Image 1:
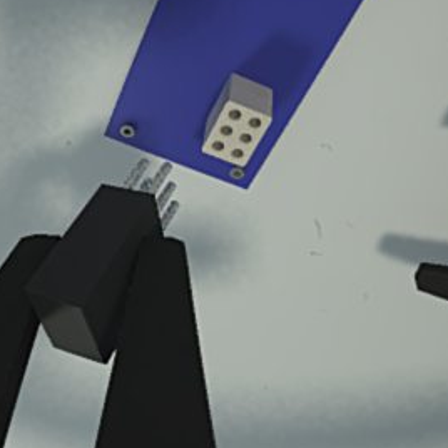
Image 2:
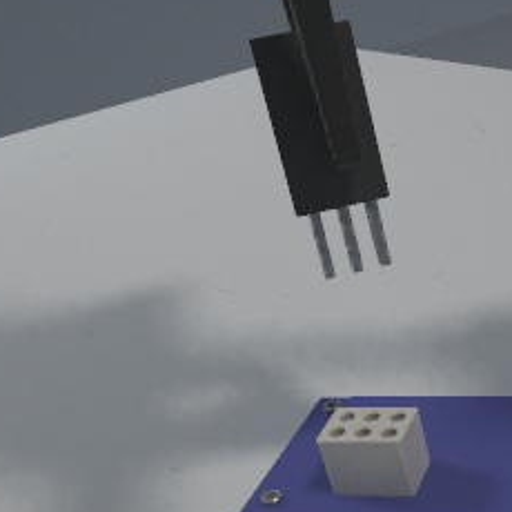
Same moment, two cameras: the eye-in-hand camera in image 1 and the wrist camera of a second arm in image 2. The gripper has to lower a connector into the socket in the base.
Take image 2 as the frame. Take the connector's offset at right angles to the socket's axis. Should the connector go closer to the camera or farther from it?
Closer
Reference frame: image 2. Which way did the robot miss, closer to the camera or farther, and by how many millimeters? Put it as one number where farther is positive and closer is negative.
+14 mm
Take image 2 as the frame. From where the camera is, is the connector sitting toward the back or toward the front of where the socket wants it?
back
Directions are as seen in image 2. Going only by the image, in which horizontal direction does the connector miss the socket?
Rightward
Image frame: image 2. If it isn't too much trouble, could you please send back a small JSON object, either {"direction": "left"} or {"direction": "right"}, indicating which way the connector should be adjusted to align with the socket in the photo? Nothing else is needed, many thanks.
{"direction": "left"}
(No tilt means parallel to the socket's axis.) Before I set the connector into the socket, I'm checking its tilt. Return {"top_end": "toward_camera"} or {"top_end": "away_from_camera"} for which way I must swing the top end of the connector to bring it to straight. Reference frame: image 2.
{"top_end": "toward_camera"}
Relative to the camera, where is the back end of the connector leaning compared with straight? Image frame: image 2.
Away from the camera
